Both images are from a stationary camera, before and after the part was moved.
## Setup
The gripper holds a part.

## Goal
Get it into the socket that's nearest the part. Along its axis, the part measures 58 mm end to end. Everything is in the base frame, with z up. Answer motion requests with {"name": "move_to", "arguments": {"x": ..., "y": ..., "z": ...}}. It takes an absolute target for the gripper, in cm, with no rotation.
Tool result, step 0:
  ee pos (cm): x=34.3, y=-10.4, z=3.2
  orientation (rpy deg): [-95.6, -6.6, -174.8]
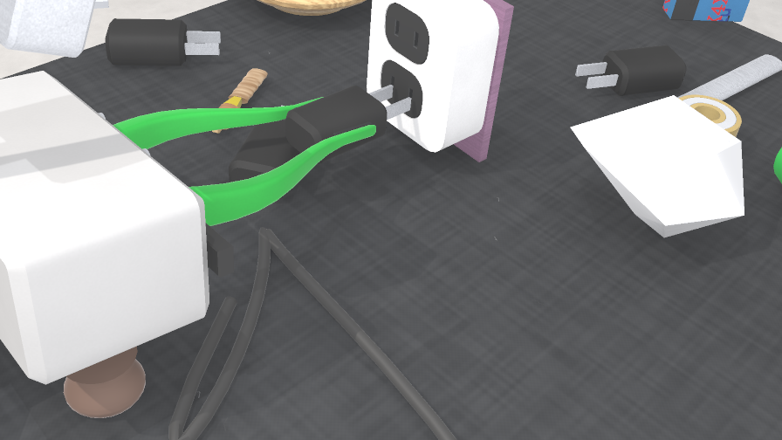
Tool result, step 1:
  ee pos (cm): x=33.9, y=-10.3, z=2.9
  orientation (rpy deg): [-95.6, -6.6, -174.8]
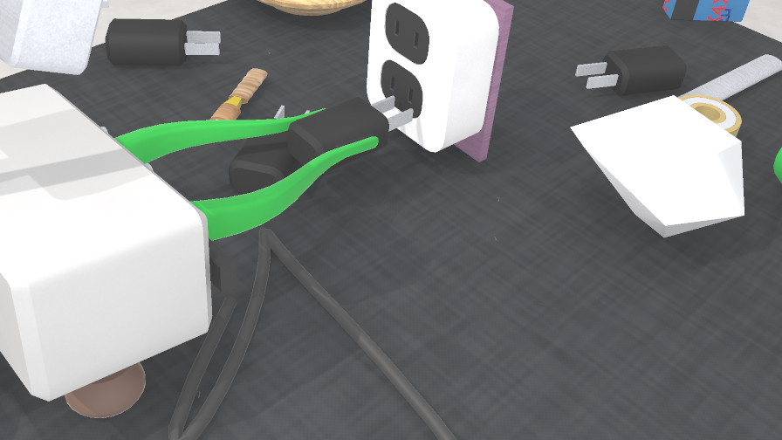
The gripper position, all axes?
x=33.9, y=-10.3, z=2.9
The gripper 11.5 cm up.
{"name": "move_to", "arguments": {"x": 33.9, "y": -10.3, "z": 14.4}}
